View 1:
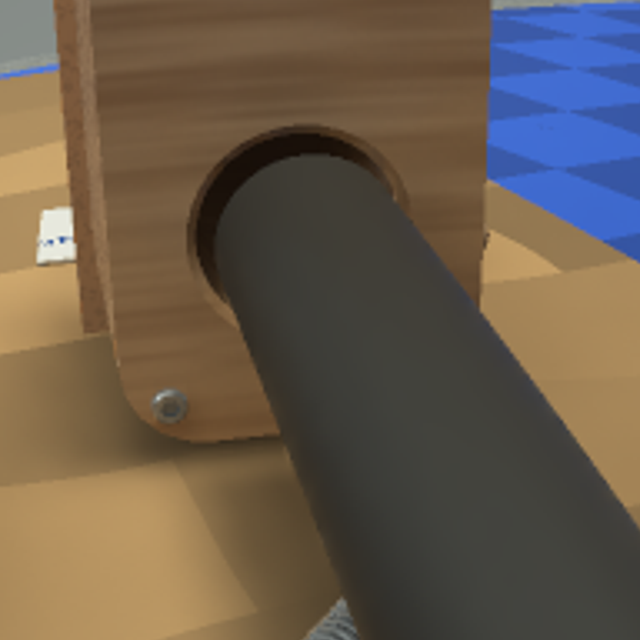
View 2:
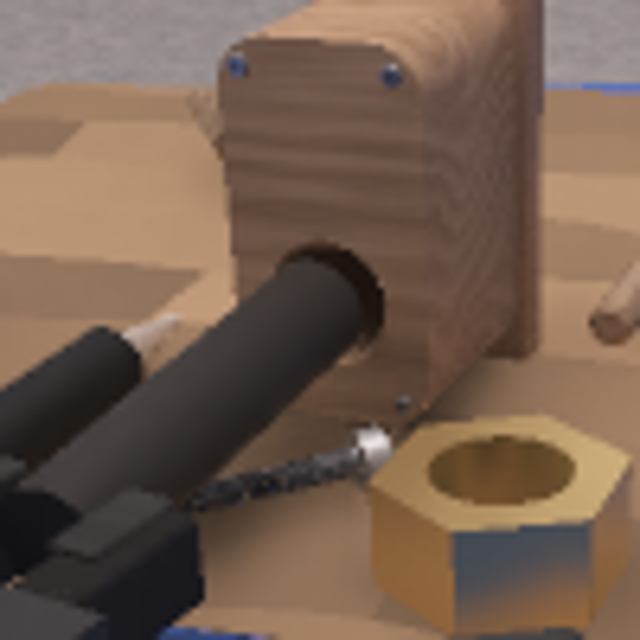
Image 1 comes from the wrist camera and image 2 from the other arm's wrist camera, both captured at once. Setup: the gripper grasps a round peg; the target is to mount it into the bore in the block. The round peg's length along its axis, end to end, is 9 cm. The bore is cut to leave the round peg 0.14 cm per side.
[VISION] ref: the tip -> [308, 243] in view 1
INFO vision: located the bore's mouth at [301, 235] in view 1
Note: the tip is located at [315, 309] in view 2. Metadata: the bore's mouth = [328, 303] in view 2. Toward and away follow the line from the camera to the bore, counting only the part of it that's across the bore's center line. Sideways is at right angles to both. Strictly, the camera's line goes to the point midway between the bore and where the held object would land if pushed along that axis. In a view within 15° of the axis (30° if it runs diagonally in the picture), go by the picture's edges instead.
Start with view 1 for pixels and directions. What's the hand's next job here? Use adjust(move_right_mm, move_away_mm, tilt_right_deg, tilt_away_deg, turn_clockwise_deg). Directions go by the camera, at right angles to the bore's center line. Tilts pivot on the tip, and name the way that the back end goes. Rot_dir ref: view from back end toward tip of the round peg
adjust(-0.2, 0.8, 1, -2, 0)
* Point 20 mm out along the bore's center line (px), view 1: [342, 300]
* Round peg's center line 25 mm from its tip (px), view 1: [365, 343]
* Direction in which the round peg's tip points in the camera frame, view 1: [-0.18, -0.62, 0.77]
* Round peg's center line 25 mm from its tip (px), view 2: [252, 365]
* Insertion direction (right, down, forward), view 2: [0.49, -0.48, 0.72]
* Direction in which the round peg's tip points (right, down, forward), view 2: [0.49, -0.52, 0.70]
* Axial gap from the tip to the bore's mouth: 5 mm
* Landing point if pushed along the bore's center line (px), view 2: [327, 299]
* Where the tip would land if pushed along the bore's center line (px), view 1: [299, 229]
